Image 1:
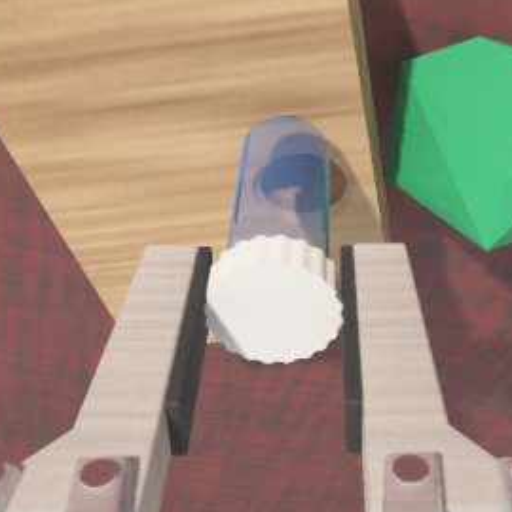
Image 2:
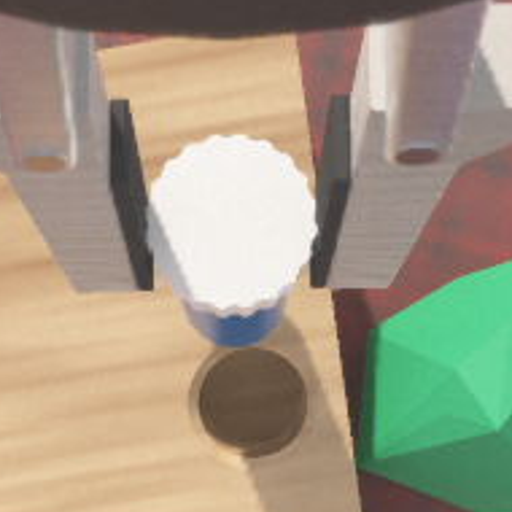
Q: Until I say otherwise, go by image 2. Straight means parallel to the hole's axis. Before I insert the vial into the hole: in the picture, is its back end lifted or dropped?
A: Lifted

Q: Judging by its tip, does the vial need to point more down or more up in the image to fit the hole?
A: up

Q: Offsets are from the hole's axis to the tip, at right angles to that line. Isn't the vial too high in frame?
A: Yes

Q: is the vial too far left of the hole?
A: yes

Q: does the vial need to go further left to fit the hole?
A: no
